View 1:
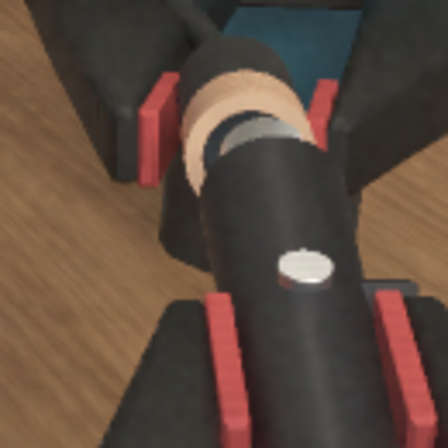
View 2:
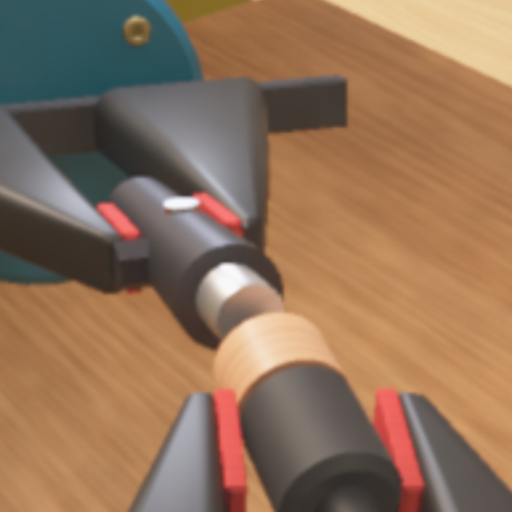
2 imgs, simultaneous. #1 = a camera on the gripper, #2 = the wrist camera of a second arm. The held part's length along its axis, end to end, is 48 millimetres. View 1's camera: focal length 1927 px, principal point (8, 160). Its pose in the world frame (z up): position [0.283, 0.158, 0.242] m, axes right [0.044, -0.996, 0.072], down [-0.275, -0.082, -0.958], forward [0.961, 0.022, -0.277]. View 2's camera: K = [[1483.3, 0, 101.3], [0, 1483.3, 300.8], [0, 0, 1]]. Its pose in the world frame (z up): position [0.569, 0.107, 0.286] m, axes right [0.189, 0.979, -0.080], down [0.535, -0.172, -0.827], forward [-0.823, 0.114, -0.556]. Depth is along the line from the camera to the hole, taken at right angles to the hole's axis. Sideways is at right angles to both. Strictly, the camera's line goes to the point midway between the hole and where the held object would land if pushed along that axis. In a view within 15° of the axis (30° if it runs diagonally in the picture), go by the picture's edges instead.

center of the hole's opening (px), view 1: (250, 157)
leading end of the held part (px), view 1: (262, 153)
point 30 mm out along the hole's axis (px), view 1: (281, 271)
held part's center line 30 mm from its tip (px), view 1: (306, 364)
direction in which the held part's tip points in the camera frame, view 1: [0.00, -0.52, 0.85]
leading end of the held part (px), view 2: (251, 318)
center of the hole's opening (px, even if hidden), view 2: (269, 362)
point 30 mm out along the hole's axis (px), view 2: (198, 221)
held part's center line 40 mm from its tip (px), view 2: (155, 226)
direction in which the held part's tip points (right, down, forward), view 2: [0.22, 0.29, -0.93]
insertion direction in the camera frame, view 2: [0.19, 0.52, -0.83]
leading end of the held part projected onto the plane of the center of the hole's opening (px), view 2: (265, 346)
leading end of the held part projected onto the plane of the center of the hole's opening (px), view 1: (257, 136)

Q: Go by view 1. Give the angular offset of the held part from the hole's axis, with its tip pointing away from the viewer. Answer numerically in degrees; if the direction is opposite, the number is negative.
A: -15

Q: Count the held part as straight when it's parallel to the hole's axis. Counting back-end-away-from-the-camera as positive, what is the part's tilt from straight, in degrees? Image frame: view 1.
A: 15 degrees

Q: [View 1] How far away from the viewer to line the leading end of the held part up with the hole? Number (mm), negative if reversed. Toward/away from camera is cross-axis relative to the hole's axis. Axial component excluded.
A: 2

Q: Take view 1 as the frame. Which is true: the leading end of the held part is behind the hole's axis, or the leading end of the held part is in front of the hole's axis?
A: in front
